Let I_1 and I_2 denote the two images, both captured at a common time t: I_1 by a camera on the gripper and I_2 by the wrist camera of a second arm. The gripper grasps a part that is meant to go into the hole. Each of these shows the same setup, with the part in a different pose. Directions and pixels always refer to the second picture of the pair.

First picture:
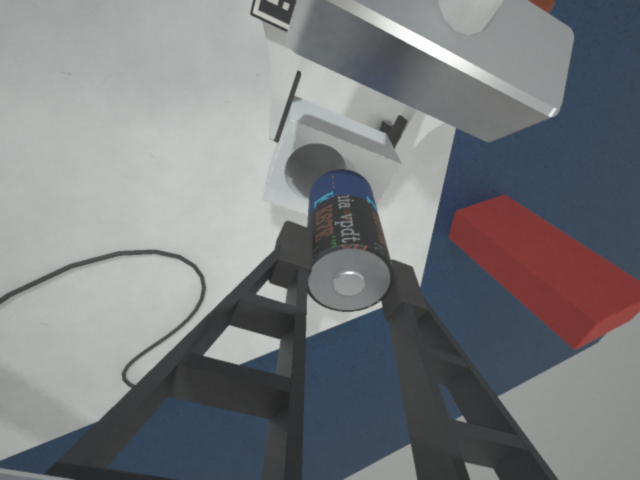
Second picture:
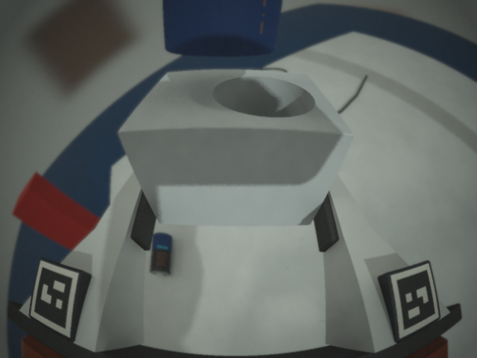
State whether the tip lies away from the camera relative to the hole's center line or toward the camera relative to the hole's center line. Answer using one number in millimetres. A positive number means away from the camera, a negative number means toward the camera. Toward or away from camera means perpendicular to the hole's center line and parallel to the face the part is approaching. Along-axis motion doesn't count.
+0.8
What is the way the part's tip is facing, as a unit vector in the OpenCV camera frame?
[-0.07, 0.65, 0.75]

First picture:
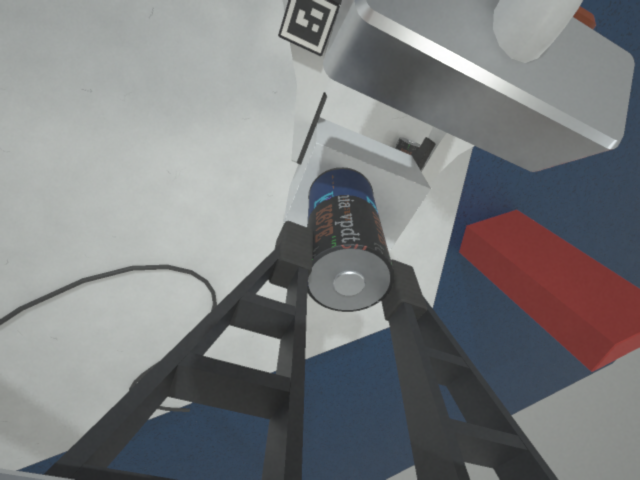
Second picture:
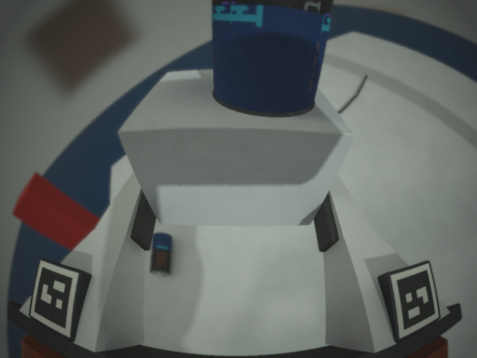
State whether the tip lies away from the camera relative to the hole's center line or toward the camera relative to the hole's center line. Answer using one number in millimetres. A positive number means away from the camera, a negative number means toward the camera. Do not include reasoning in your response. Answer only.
0.0
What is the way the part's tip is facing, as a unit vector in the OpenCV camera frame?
[-0.03, 0.67, 0.74]

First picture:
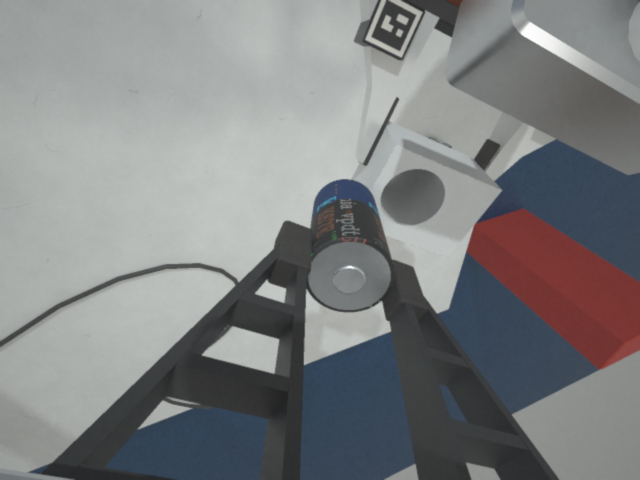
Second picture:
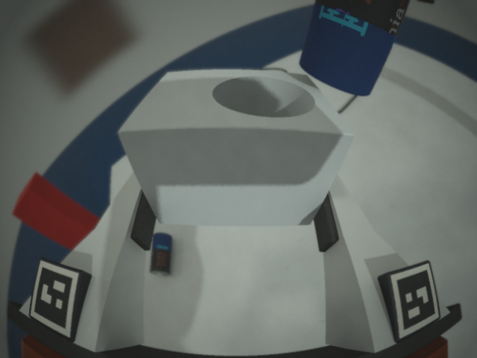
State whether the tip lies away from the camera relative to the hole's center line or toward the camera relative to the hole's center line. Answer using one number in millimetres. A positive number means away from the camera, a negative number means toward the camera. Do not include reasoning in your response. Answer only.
+21.1
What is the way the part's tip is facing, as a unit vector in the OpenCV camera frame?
[-0.11, 0.59, 0.80]

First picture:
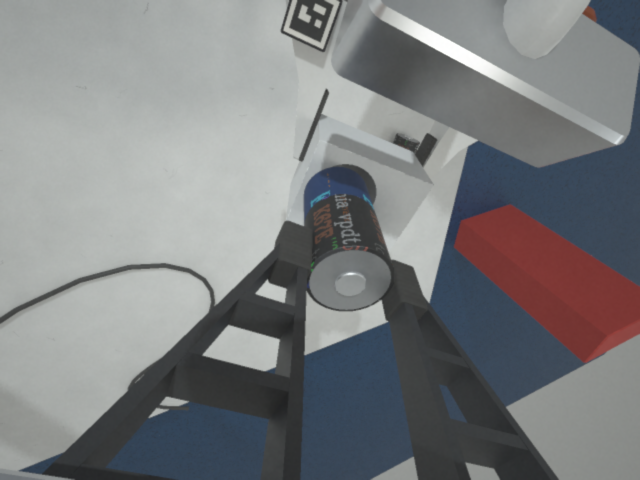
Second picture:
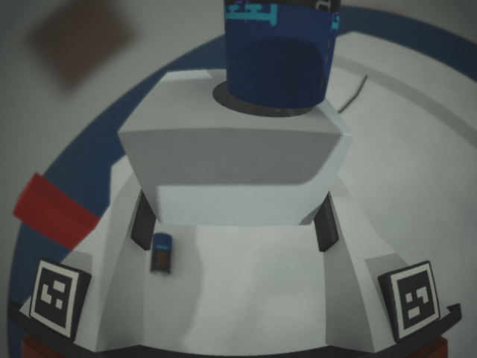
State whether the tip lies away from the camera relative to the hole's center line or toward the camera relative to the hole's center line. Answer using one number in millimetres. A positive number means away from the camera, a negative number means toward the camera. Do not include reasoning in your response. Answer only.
+1.8
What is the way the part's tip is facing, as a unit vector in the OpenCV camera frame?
[0.01, 0.67, 0.74]
